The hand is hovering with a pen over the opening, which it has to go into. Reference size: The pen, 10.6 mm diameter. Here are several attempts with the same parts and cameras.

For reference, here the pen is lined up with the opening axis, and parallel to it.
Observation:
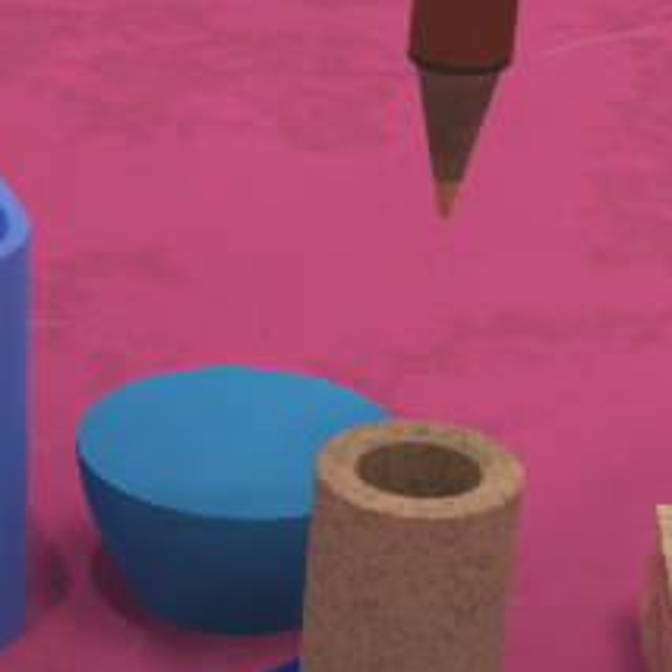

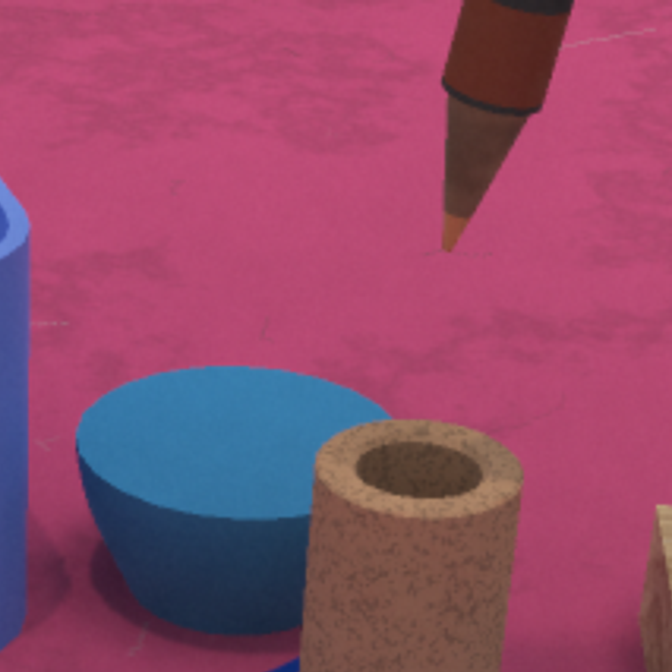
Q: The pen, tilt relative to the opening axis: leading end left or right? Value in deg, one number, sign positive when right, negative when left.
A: -10
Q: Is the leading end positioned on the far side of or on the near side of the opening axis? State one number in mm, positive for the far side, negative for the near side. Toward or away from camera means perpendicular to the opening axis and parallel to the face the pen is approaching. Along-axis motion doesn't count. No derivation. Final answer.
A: -3.0
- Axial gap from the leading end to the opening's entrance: 26.6 mm

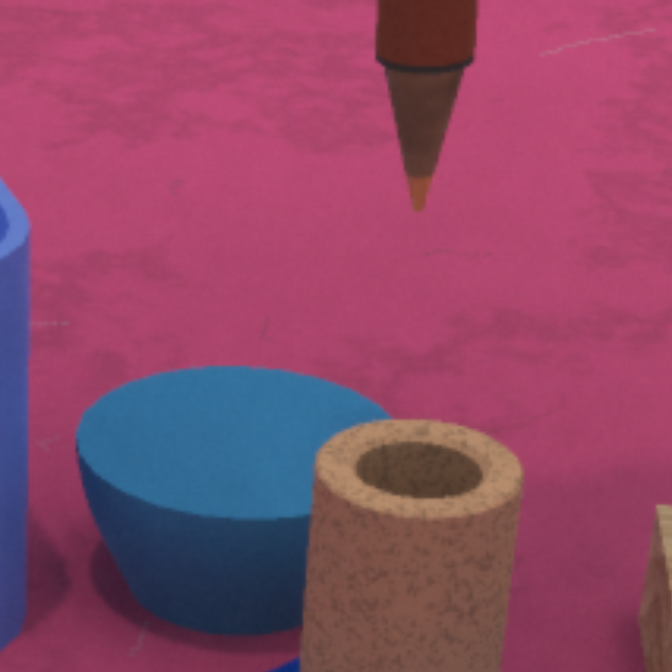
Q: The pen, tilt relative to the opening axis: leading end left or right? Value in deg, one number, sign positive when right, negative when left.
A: 3
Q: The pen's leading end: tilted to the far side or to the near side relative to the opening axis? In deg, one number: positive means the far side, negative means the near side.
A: -1
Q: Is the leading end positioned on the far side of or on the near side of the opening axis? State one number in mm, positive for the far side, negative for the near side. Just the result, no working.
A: 15.5
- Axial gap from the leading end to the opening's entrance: 23.0 mm

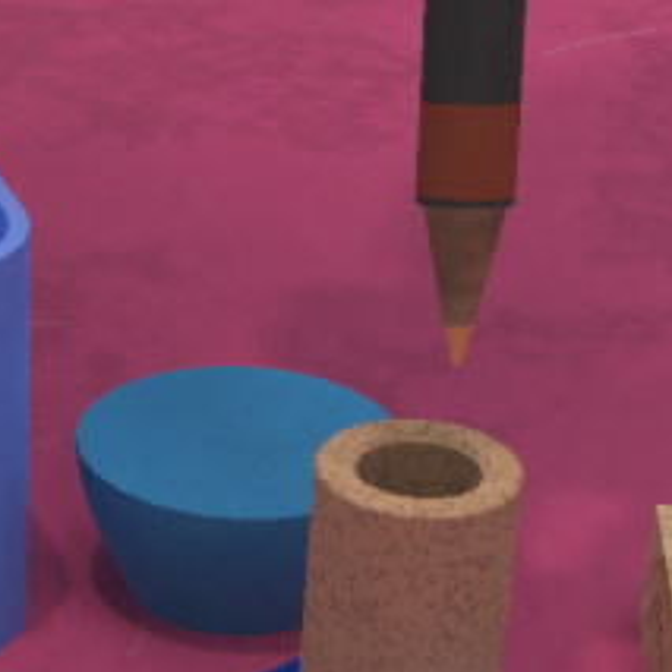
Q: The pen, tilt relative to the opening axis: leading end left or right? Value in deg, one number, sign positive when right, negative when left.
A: 3
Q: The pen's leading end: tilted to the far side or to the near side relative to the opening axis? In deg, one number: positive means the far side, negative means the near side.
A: -18
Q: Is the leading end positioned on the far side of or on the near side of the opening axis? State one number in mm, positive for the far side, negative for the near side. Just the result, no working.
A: 0.8
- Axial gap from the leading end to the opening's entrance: 11.9 mm

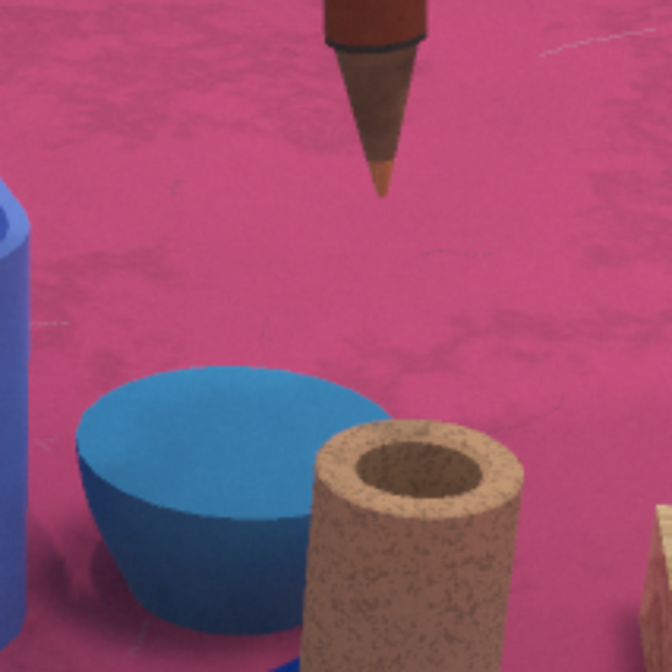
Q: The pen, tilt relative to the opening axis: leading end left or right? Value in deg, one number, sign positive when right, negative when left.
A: 7
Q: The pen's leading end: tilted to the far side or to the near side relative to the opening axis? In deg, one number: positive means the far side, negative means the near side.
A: -1
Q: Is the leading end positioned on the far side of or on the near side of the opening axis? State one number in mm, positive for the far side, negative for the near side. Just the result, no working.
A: 4.8
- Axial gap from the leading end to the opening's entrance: 28.8 mm

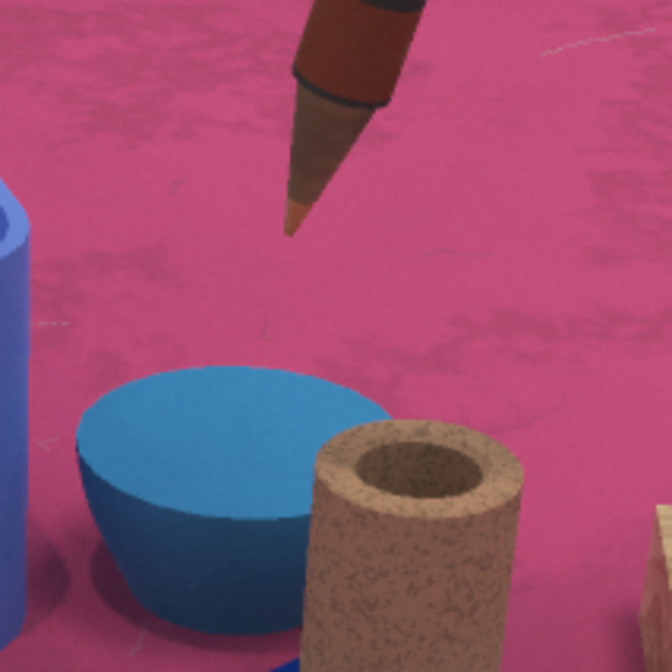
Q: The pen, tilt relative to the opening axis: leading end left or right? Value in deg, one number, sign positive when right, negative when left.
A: -15
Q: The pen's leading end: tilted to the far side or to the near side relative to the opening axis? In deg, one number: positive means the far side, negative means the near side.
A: 1
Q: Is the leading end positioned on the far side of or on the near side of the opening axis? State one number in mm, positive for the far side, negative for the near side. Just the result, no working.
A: -3.3
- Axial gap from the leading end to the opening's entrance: 27.3 mm

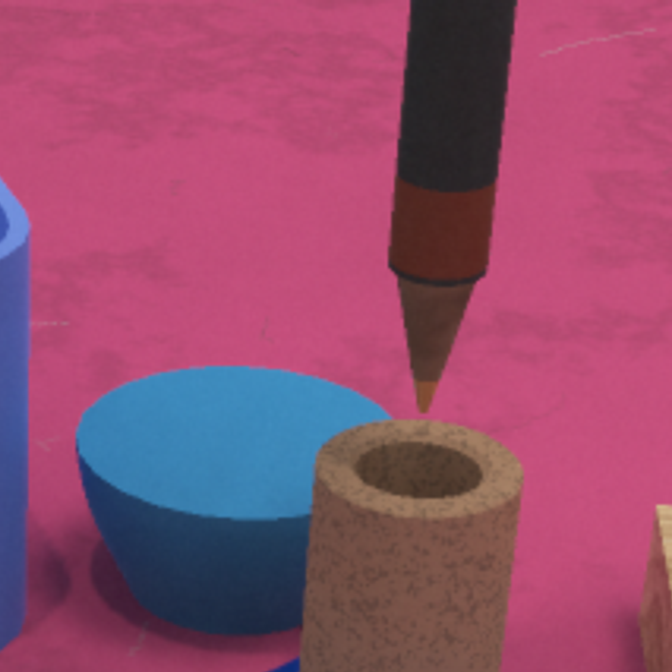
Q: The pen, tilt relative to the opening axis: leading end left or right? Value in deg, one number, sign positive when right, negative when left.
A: 0
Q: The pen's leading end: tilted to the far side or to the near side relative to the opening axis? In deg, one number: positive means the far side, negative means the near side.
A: 0
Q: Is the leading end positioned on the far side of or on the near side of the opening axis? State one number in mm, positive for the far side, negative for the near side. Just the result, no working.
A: 1.1
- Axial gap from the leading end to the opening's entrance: 5.9 mm

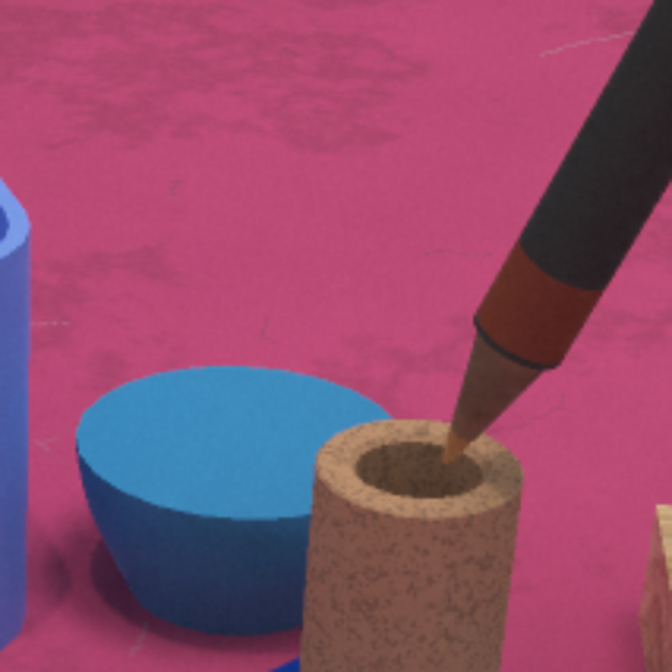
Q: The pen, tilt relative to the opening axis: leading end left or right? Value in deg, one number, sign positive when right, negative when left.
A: -22
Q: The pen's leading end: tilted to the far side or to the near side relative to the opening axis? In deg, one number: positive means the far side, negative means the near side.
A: 4
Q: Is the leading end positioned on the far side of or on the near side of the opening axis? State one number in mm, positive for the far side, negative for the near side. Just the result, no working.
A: -0.9
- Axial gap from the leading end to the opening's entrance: 1.1 mm
